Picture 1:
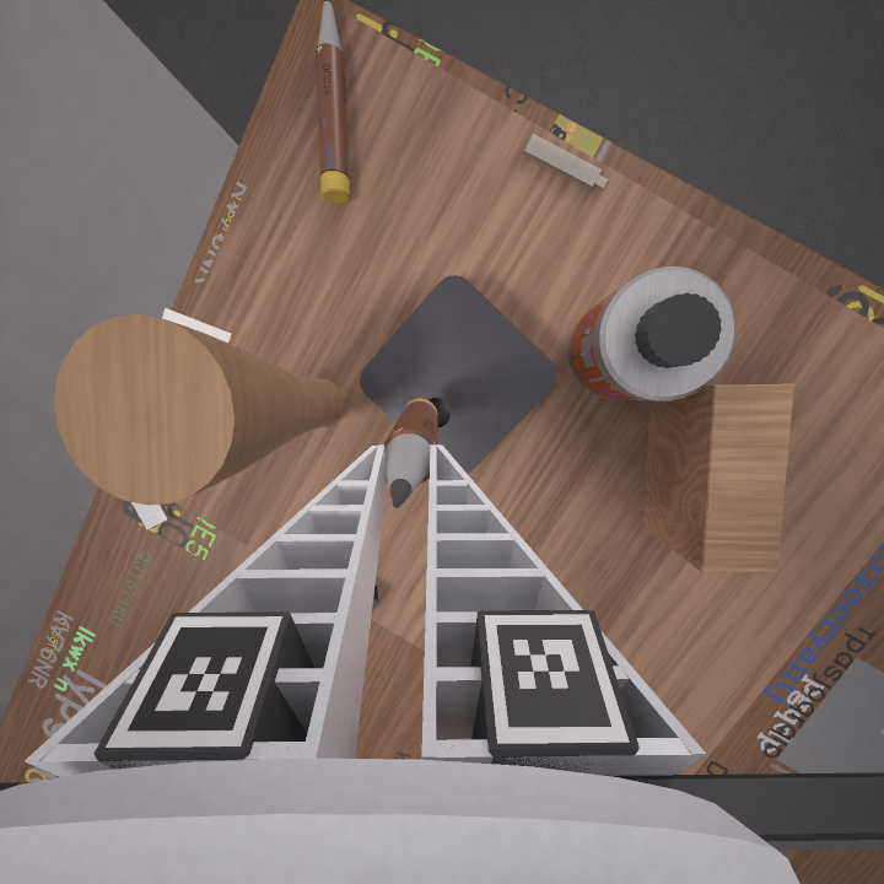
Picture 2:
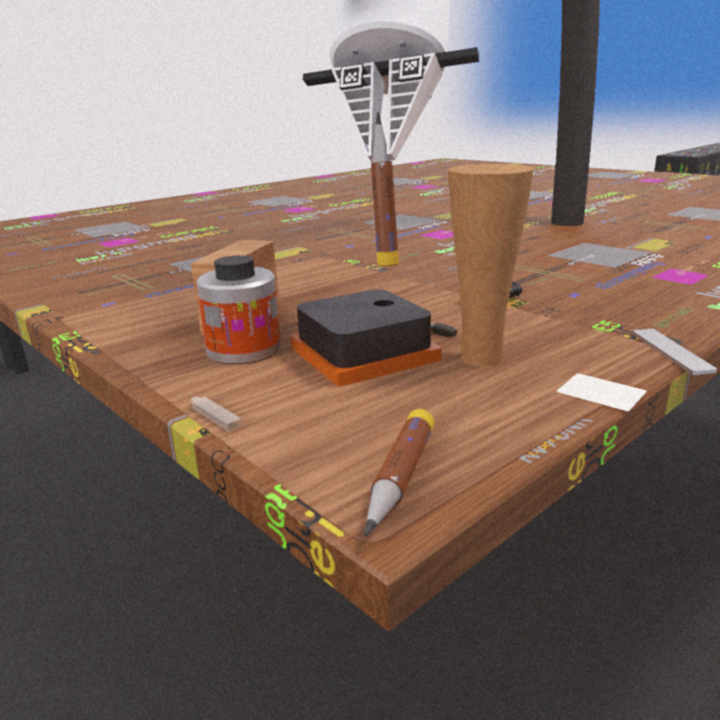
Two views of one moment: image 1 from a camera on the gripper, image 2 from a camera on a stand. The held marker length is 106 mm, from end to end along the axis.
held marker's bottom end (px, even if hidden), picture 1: (420, 415)
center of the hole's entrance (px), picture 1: (435, 413)
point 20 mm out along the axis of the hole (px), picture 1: (431, 415)
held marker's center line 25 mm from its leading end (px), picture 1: (417, 425)
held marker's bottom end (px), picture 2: (388, 264)
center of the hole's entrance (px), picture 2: (383, 303)
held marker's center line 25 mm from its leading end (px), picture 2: (386, 230)
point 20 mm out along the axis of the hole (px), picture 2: (383, 277)
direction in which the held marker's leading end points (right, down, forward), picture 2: [0.08, 0.96, 0.27]
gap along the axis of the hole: 30 mm
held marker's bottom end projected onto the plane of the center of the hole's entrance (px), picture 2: (388, 303)
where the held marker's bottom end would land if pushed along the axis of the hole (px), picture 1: (427, 412)
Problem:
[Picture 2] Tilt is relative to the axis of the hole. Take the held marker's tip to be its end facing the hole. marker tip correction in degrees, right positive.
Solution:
-3
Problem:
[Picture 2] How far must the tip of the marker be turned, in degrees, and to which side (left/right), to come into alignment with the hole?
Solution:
3 degrees, left
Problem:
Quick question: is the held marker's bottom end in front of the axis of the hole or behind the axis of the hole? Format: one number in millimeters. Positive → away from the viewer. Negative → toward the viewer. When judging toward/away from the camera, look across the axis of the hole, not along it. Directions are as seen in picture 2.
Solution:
-1
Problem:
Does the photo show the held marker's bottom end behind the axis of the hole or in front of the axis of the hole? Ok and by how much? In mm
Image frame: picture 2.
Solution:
1 mm in front
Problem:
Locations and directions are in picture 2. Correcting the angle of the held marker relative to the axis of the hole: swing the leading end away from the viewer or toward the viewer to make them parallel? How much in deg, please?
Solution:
7° away
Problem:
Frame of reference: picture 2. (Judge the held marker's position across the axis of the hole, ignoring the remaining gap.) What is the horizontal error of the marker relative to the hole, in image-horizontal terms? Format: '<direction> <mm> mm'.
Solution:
right 4 mm
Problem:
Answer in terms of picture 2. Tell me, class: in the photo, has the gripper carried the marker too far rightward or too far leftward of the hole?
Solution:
It has carried it too far rightward.
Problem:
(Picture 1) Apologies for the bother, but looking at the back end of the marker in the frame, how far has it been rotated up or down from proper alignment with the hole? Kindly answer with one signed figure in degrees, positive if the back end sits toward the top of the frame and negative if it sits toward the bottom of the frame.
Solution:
-6°
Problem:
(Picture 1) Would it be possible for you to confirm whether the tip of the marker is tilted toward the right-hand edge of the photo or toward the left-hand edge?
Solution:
It is tilted toward the left-hand edge.
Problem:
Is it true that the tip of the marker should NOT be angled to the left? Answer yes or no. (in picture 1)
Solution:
yes
